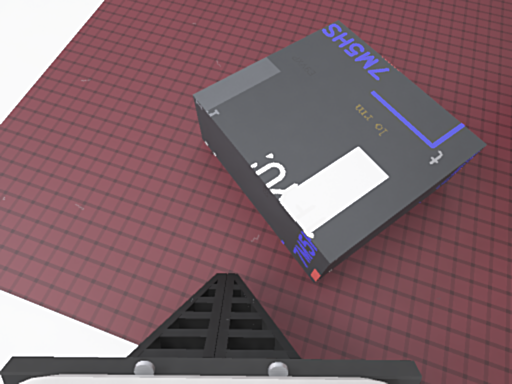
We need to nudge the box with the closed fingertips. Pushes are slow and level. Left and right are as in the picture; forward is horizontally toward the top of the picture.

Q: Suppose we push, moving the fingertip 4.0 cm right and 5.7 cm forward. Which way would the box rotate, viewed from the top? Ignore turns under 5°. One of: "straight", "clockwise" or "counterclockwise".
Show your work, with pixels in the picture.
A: The push goes from (227, 284) to (315, 163).
In the picture, it goes mostly up.
The center of mass is at (327, 141).
The push's line passes through the center of mass.
Pushing up, through the center of mass, slides it with almost no turn.
Answer: straight
